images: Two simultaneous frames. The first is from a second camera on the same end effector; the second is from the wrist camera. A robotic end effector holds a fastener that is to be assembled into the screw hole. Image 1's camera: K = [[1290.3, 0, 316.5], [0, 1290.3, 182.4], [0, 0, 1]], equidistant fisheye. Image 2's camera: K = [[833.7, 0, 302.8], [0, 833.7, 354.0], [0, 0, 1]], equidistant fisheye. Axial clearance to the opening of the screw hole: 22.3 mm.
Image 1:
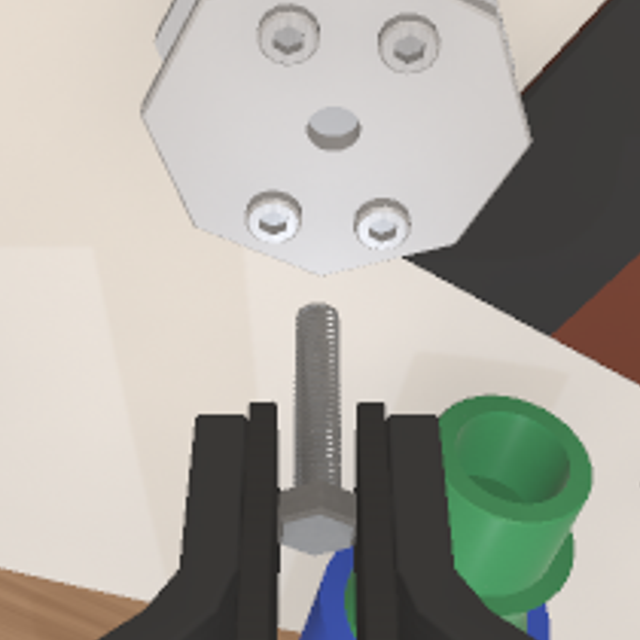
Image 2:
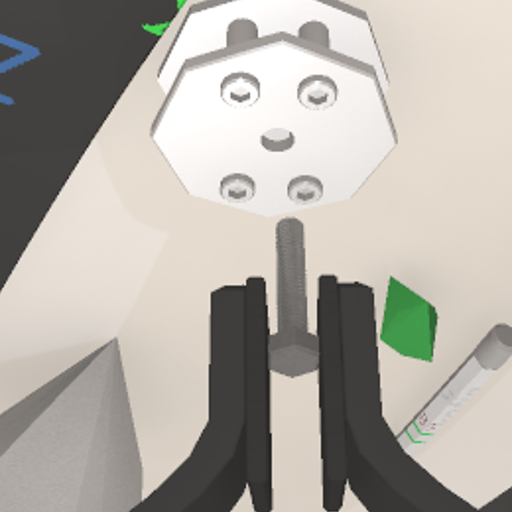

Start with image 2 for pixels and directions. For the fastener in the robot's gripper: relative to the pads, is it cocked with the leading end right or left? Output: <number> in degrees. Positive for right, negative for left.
0
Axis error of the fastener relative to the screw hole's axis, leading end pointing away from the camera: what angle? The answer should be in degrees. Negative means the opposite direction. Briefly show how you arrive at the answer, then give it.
Leading end at [289, 226]
20 mm back along its center line: [293, 341]
If it were straight, that would be at [293, 348]
The difference has a component of 6.8 px closer to the camera
At about 4.06 px/mm, that's 6.8 / 4.06 = 1.7 mm
Its tail end leans asin(1.7 / 20) = 5° that way, so its leading end points farther from the camera
Final answer: +5
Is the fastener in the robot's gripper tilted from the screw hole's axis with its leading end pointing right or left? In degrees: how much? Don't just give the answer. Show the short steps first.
Leading end at [289, 226]
20 mm back along its center line: [293, 341]
If it were straight, that would be at [293, 348]
The difference has a component of 0.1 px left
At about 7.9 px/mm, that's 0.1 / 7.9 = 0.0 mm
Its tail end leans asin(0.0 / 20) = 0° that way
Final answer: 0°
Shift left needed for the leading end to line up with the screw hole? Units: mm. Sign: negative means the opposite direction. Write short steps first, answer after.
Leading end at [289, 226], screw hole at [277, 140]
Gap along the axis ≈ 22.3 mm
Pushed straight in, it lands at [286, 117]
Its miss has a component of 9.7 px right
Scale that way ≈ 6.27 px/mm
Offset = 9.7 / 6.27 = 1.5 mm
Final answer: +1.5
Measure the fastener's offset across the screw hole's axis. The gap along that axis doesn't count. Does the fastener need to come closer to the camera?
No.
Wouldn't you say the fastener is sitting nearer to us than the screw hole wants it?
Yes
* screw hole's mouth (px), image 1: [333, 129]
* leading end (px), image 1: [317, 316]
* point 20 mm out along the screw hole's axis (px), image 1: [335, 257]
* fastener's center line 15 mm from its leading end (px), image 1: [317, 450]
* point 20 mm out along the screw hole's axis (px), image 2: [279, 236]
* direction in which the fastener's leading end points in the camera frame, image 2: [-0.03, -0.82, 0.57]
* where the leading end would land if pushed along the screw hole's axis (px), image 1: [318, 168]
